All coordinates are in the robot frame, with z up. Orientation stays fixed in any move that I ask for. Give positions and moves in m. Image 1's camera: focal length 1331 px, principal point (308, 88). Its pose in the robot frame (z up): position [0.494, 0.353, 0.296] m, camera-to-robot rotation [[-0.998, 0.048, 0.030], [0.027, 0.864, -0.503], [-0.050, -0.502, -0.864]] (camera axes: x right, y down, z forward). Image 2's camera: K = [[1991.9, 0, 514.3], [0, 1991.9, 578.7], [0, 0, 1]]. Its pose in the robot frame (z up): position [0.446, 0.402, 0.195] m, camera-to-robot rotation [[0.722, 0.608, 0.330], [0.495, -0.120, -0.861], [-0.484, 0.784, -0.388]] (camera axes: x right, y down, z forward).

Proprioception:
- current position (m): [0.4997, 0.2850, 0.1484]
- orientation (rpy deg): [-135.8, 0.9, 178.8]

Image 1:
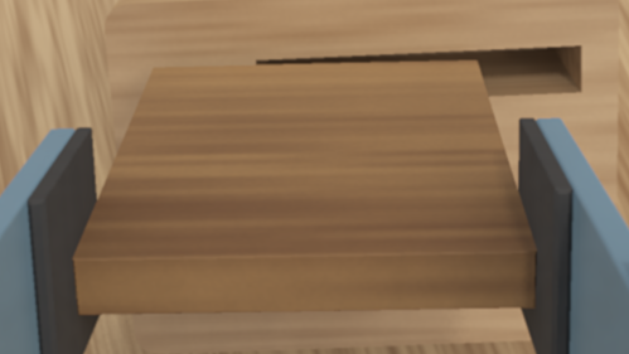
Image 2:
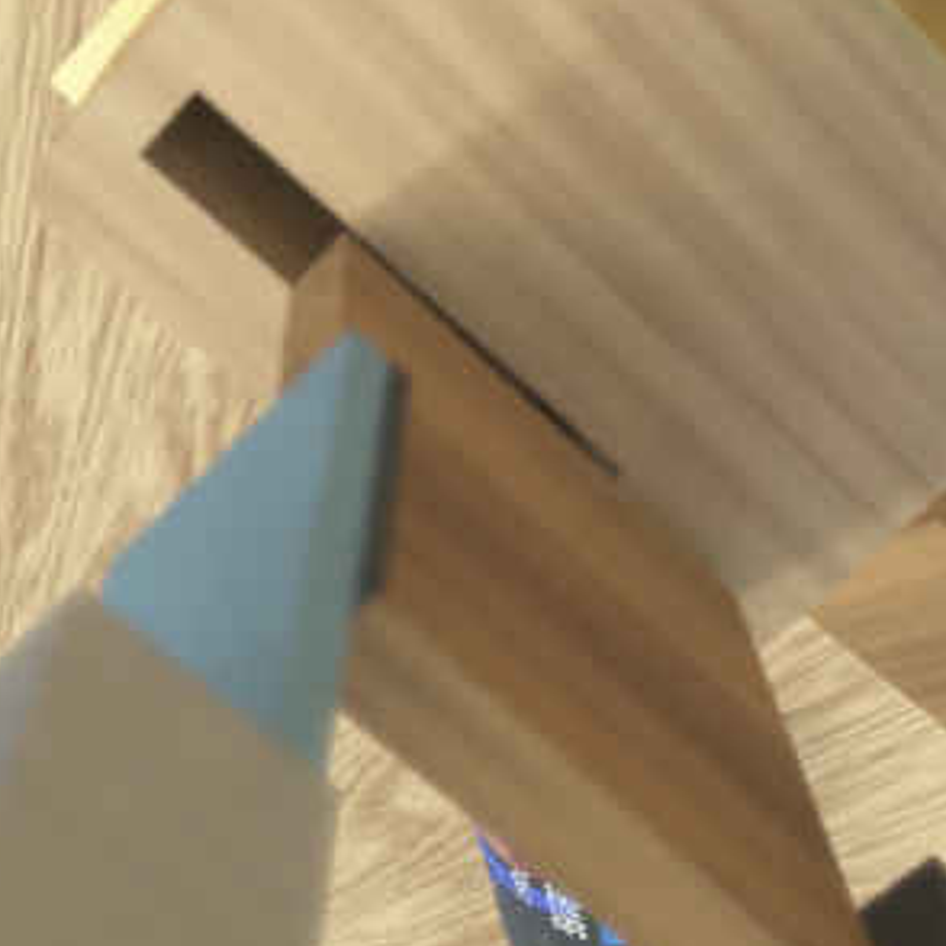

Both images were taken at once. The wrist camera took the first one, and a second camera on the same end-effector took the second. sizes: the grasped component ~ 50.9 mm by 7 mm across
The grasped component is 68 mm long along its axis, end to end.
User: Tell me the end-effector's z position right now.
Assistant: 0.1484
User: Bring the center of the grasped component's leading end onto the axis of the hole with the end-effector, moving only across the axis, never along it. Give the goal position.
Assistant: [0.4832, 0.2852, 0.1483]
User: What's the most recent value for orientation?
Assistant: [-135.8, 0.9, 178.8]
